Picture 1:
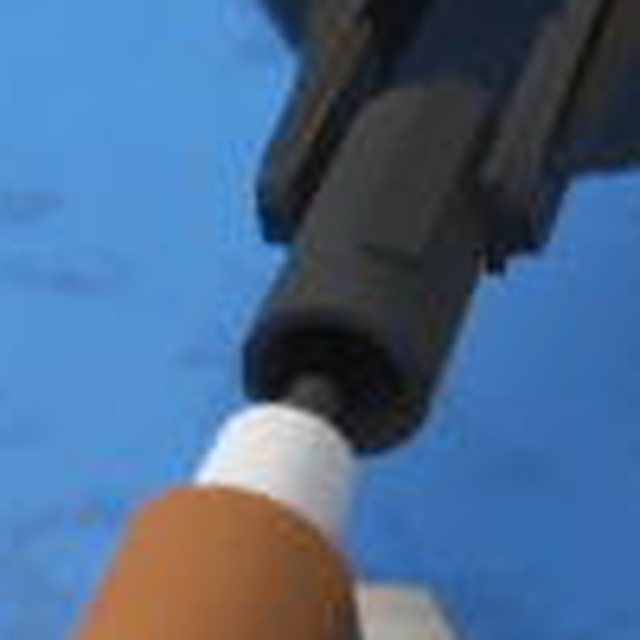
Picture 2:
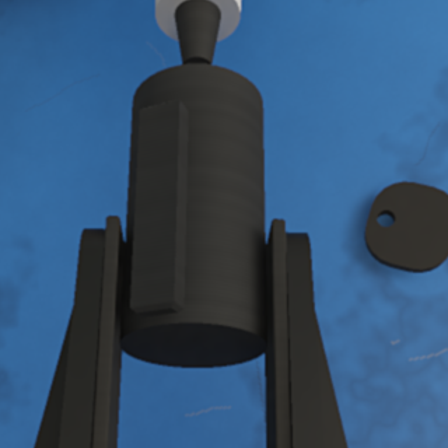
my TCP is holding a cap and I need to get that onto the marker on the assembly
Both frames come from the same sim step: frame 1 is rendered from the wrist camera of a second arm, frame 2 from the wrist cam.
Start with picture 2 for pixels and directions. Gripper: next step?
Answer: Shift the cap 2.5 mm towards the camera. Then guide it straight on.
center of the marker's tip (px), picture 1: x=316, y=394
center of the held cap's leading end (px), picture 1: x=332, y=385
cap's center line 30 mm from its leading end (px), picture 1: x=419, y=186
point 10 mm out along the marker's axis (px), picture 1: x=349, y=320
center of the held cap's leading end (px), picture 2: x=197, y=105
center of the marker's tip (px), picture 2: x=197, y=66
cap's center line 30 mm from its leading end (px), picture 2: x=194, y=318
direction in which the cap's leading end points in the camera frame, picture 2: [0.01, -0.95, 0.33]
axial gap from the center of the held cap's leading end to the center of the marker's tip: 4.3 mm
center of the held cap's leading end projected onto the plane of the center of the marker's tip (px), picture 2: x=198, y=79
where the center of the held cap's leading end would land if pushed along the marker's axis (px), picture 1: x=318, y=417
